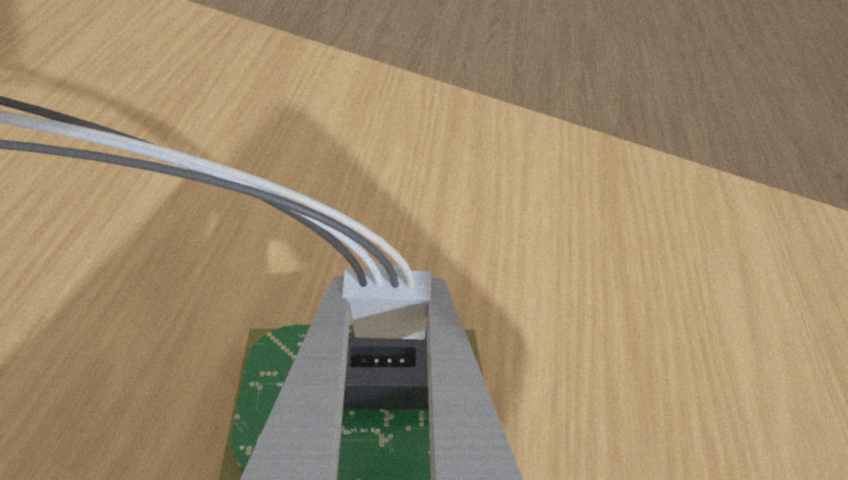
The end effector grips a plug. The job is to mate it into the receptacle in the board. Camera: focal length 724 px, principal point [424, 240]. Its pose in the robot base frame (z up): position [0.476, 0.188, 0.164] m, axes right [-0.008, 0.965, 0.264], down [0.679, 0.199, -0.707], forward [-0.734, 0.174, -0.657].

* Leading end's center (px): [390, 326]
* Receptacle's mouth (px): [382, 356]
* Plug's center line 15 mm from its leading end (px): [388, 298]
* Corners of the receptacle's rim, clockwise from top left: [350, 346], [415, 346], [416, 367], [349, 367]
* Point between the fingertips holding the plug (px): [388, 290]
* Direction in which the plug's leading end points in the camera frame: [-0.01, 0.48, 0.88]
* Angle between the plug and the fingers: 67°
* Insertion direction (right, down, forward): [-0.03, 0.73, 0.68]
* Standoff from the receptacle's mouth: 16.4 mm
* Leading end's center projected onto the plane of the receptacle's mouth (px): [390, 372]

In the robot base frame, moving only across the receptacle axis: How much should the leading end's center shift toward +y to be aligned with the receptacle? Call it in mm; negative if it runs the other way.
-1.9

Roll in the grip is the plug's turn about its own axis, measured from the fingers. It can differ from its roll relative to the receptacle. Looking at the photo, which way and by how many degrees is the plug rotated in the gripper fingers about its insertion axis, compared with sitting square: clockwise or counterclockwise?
clockwise, 2°

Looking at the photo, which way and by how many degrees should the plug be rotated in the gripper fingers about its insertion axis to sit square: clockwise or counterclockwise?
counterclockwise, 2°

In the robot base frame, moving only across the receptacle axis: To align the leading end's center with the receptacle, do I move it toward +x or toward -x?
-x

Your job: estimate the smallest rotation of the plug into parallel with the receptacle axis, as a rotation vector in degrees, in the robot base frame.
[-1, -18, -4]

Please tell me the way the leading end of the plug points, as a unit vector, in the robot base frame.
[-0.32, 0.23, -0.92]

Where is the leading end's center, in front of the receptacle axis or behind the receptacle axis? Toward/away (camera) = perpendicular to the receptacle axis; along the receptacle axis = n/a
In front

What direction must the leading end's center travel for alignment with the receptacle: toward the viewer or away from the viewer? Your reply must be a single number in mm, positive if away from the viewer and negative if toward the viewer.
4.6

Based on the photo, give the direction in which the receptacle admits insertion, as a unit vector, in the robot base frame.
[-0.01, 0.23, -0.97]

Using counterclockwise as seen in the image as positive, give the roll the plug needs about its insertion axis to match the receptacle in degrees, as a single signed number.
2

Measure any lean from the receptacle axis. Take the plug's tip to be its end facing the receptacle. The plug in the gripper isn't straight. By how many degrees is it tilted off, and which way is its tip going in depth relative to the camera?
18°, tip away from the camera

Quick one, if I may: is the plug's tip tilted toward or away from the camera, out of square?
Away
